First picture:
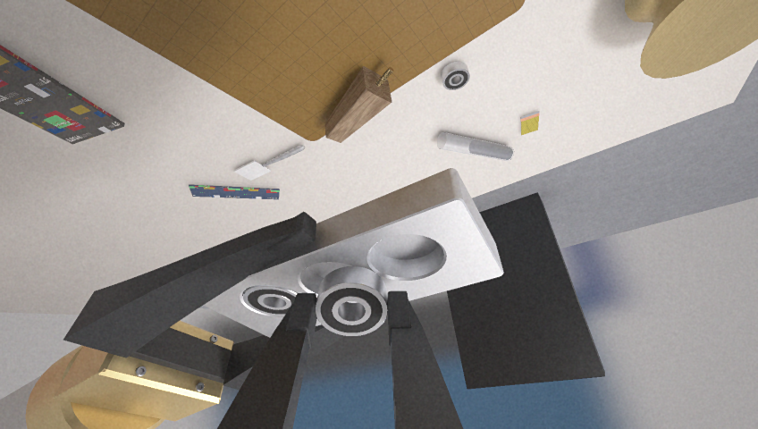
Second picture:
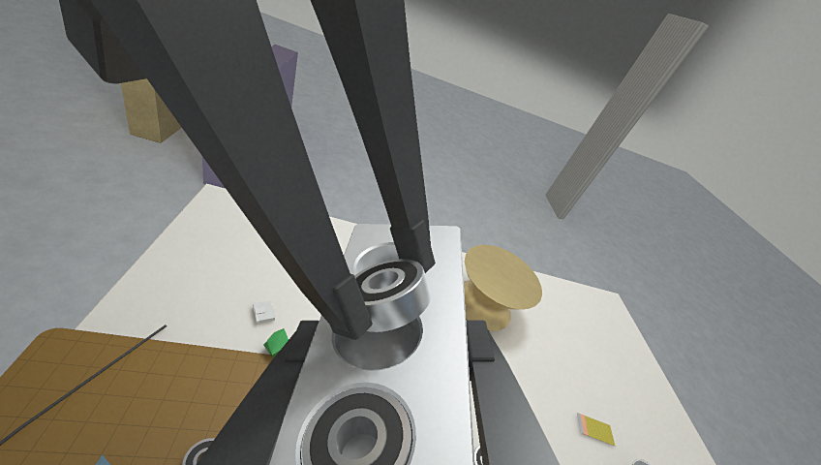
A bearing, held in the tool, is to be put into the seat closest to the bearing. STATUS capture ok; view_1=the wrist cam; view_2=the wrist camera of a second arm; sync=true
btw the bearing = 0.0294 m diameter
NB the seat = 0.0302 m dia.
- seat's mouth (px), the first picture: (334, 282)
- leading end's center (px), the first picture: (353, 293)
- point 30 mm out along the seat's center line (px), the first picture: (325, 351)
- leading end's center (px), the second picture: (391, 304)
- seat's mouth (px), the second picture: (377, 330)
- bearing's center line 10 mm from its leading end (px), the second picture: (383, 281)
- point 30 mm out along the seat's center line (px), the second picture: (369, 265)
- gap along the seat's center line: 5 mm
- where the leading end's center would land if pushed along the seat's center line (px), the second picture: (392, 314)
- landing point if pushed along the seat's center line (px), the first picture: (354, 282)

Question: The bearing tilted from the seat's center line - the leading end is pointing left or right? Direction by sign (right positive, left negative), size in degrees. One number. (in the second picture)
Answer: +12

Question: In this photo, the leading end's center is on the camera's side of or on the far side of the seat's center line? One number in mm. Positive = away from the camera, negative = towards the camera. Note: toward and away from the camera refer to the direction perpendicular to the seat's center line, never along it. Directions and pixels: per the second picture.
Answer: +7

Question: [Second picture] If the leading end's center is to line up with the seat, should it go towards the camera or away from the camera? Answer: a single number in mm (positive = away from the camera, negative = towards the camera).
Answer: -7

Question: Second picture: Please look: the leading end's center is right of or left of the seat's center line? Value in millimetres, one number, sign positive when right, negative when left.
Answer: +6

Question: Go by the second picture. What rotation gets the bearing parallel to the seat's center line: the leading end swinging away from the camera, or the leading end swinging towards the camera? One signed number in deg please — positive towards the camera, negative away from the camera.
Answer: -14

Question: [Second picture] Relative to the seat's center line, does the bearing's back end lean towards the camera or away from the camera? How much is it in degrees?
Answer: 14° away

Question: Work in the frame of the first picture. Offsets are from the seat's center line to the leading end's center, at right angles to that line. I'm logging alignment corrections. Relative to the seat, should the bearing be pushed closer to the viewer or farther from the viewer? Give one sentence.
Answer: It should be pushed farther from the viewer.

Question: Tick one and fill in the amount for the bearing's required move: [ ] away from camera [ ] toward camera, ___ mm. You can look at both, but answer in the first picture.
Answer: Away from camera, 1 mm
